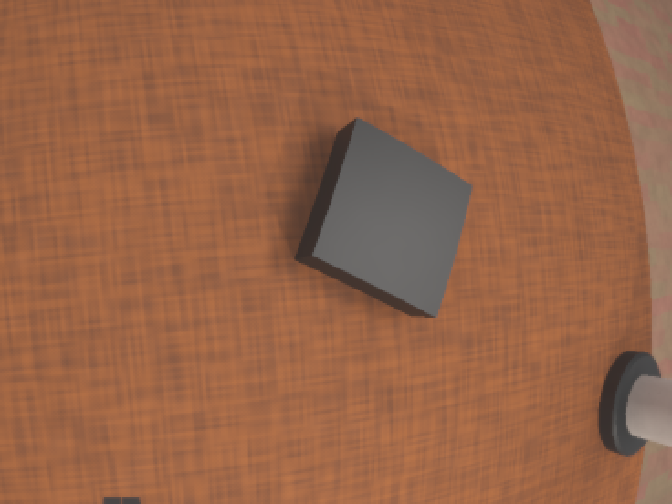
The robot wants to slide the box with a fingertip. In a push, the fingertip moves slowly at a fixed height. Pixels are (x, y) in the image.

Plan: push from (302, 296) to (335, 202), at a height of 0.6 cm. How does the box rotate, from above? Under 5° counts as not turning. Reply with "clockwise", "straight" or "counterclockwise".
clockwise
